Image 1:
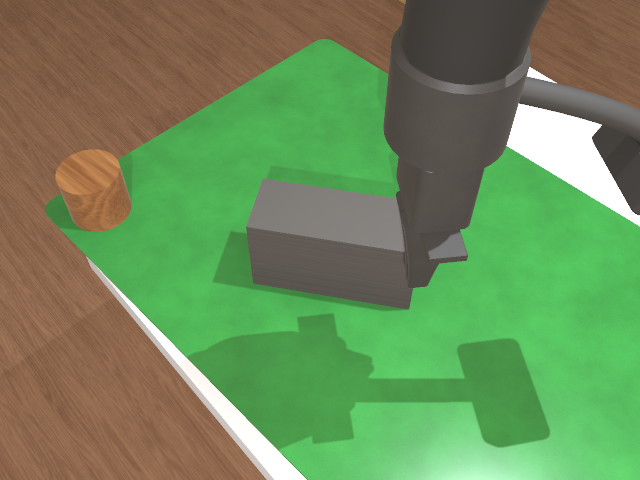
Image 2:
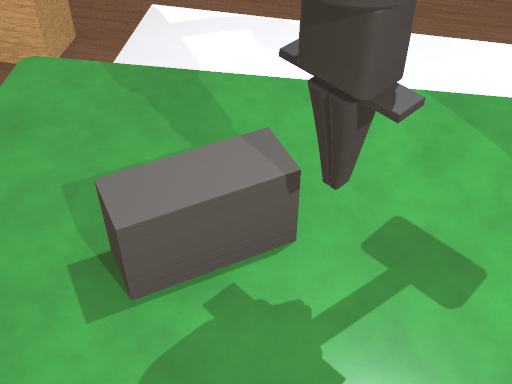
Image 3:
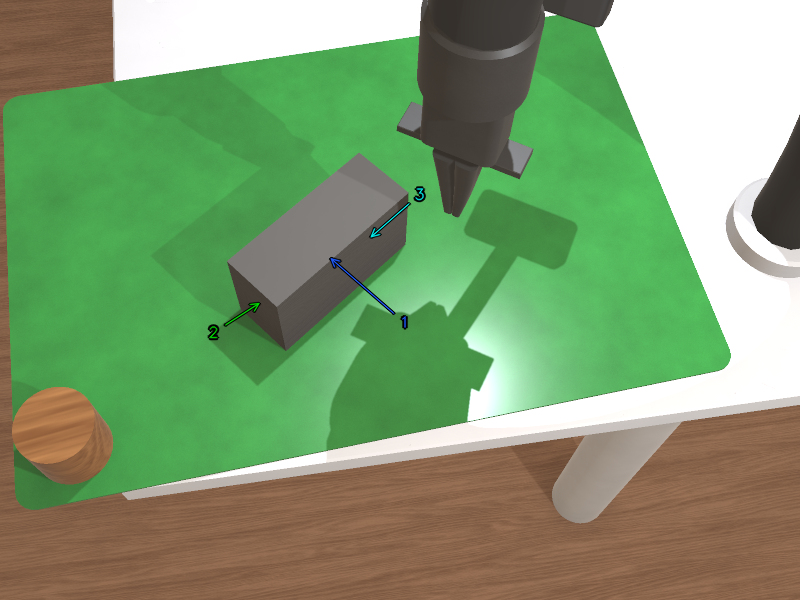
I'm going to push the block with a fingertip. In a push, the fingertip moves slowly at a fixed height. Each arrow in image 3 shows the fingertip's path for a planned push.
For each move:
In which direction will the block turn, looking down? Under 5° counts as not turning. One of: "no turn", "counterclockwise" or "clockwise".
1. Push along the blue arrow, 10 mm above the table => counterclockwise
